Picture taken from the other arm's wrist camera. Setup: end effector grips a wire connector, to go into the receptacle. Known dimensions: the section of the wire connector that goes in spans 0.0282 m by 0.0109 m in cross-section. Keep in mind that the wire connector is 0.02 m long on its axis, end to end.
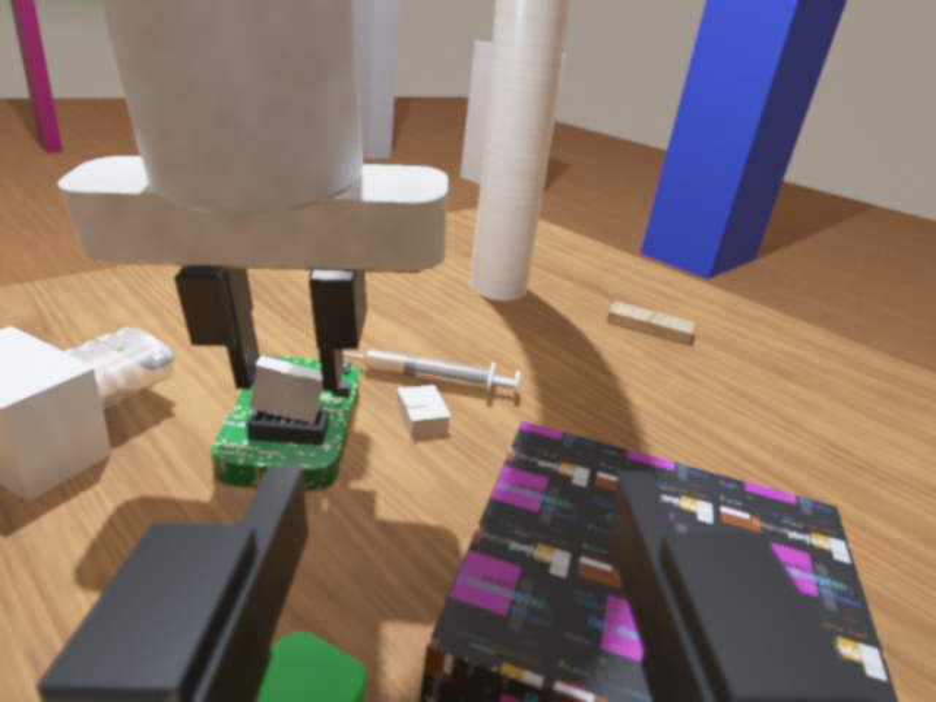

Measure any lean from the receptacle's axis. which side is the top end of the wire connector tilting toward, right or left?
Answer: right

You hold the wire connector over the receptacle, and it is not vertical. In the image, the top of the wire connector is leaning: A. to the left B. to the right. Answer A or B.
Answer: B

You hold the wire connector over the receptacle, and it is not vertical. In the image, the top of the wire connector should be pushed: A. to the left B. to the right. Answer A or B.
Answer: A

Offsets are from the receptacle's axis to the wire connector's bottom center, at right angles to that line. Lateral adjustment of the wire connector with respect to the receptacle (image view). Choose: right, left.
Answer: Right

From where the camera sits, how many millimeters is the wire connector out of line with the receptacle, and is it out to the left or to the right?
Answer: 2.2 mm, to the left

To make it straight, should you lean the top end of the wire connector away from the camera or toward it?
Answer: toward

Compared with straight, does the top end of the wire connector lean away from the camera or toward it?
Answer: away

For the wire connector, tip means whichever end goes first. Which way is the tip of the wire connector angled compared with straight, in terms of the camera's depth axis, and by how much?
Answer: Toward the camera, 12°

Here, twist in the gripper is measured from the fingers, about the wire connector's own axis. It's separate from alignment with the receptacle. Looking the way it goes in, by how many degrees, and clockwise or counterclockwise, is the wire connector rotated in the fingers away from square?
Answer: It's rotated 6° counterclockwise away from square.

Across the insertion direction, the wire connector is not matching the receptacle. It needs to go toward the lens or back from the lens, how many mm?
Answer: Back from the lens, 5.5 mm.
